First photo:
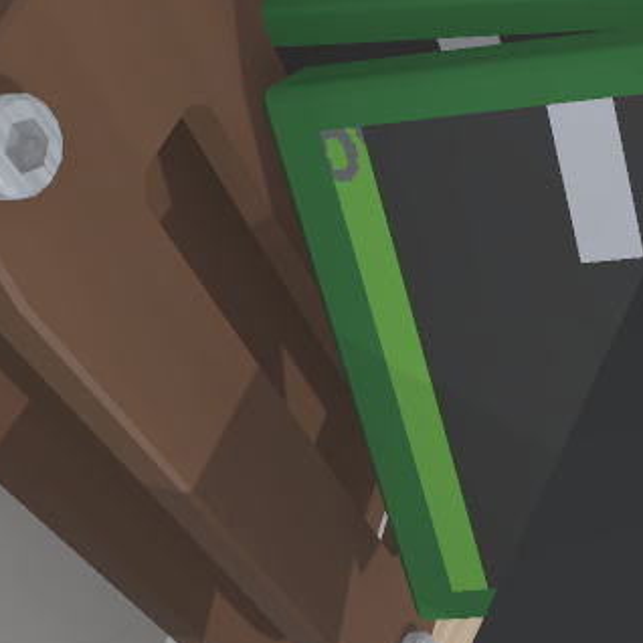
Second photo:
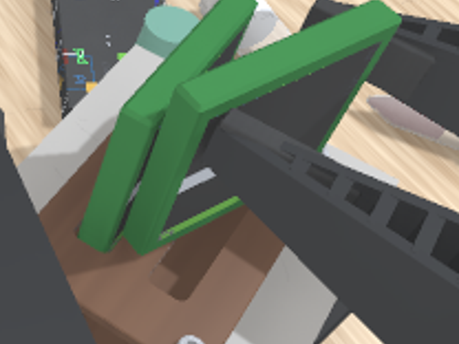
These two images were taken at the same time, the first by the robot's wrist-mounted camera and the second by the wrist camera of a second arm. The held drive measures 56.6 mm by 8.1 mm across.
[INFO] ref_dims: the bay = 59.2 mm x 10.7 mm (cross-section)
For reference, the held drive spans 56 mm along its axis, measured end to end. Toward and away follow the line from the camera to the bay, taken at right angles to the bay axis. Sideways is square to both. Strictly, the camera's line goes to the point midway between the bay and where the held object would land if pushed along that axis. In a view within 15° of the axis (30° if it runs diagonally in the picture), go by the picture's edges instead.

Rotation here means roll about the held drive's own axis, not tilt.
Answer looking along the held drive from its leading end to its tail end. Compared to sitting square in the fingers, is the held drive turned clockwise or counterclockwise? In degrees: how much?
counterclockwise, 24 degrees
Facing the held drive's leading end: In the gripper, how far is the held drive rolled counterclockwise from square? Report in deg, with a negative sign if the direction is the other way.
24
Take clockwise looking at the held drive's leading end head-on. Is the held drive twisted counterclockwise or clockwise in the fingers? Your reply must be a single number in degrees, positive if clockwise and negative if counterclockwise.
-24
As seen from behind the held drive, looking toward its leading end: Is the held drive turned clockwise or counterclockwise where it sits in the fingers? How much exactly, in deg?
clockwise, 24 degrees
